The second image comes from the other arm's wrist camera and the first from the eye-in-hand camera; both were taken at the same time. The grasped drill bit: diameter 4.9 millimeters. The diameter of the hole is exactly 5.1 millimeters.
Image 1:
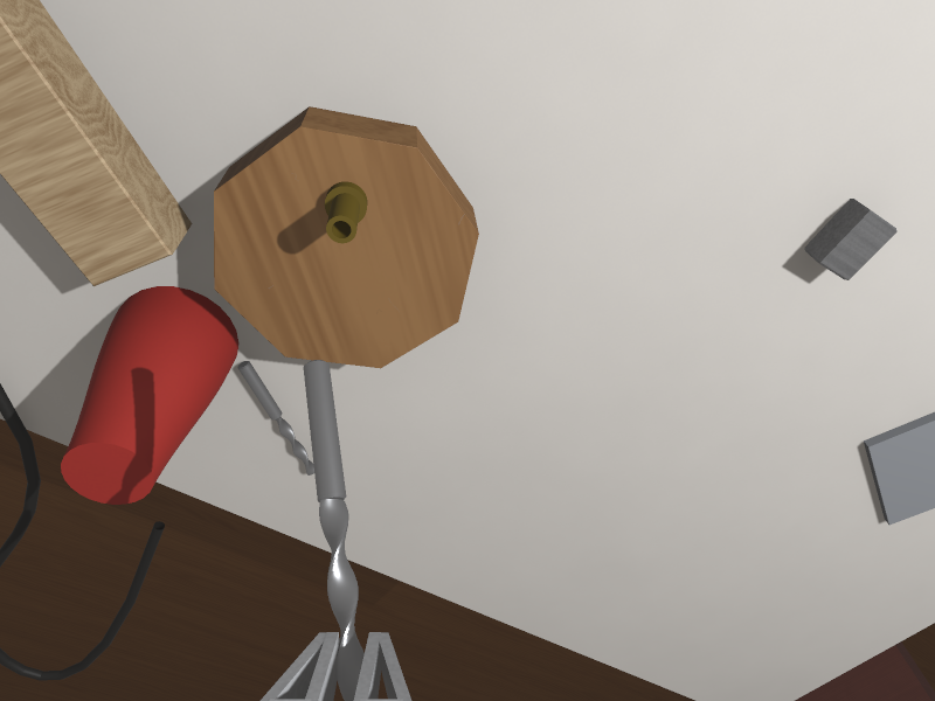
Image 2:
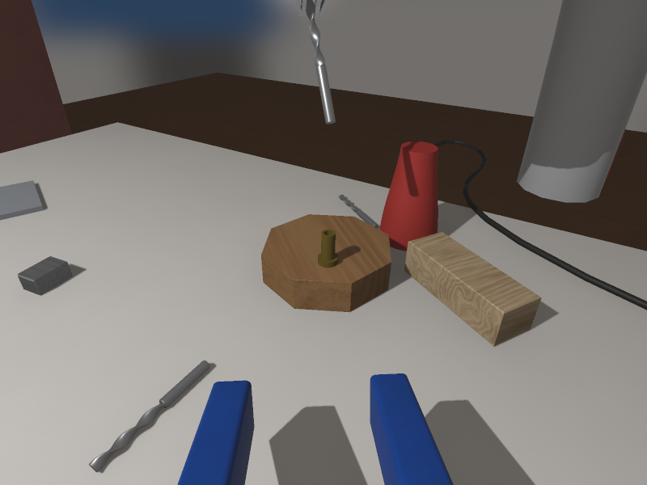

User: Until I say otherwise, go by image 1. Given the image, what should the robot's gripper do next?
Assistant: Swing the grasped drill bit's back end 15° left and 23° closer to the camera, pivoting on its leading end. Then push it straight in.
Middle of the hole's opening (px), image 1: (341, 229)
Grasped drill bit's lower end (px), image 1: (316, 364)
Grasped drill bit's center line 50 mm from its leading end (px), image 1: (349, 641)
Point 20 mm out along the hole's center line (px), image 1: (335, 264)
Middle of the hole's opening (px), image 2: (328, 232)
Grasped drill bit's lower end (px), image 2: (330, 123)
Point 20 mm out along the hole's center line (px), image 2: (329, 200)
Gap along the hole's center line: 61.8 mm
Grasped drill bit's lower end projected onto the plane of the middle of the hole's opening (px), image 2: (328, 232)
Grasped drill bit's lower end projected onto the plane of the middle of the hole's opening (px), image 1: (341, 229)
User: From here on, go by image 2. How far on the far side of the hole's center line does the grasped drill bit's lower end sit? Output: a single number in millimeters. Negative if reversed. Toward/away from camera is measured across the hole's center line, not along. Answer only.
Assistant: 0.0
